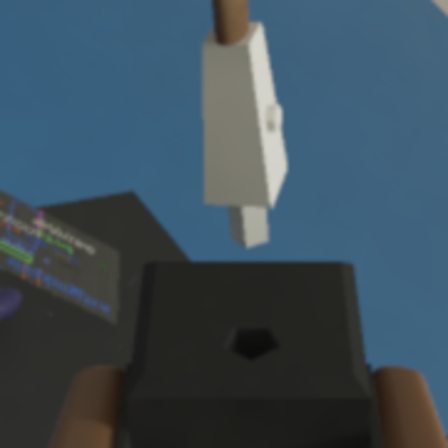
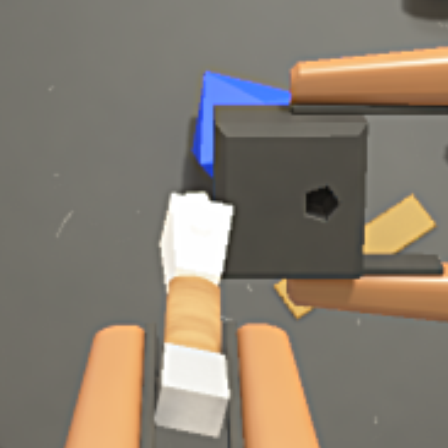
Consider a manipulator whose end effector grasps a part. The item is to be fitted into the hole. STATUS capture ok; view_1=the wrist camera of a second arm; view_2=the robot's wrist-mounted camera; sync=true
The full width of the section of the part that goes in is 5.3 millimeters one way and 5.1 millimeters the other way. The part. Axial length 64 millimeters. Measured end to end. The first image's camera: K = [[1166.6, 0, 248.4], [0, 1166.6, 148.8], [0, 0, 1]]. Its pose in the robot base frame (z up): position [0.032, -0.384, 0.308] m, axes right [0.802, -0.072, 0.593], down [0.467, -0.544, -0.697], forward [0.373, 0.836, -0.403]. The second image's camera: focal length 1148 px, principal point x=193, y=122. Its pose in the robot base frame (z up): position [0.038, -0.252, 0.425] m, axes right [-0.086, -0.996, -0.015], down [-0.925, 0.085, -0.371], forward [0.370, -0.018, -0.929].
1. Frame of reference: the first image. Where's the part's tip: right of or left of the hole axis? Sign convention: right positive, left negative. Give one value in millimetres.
0

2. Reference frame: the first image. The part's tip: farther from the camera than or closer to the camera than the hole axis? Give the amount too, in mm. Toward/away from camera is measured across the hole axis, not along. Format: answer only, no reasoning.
22 mm farther

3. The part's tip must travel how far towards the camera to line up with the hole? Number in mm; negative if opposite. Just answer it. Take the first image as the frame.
22

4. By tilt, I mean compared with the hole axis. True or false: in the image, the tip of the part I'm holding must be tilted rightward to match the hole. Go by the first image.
False

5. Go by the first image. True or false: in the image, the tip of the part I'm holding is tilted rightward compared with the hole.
True

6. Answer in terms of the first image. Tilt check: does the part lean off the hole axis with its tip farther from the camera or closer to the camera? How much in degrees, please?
1° closer

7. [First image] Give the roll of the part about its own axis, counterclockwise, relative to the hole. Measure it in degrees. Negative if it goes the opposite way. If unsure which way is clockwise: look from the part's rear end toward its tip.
-13
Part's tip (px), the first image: x=250, y=236
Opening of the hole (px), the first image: x=251, y=341
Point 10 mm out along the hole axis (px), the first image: x=251, y=276
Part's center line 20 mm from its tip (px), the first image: x=239, y=110
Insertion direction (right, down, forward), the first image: [0.00, 0.86, 0.52]
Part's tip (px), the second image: x=196, y=205
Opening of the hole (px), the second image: x=321, y=203
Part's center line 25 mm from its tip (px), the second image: x=194, y=269
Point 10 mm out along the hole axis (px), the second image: x=327, y=223
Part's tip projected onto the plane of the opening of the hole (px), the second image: x=196, y=205
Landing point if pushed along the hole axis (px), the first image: x=250, y=238
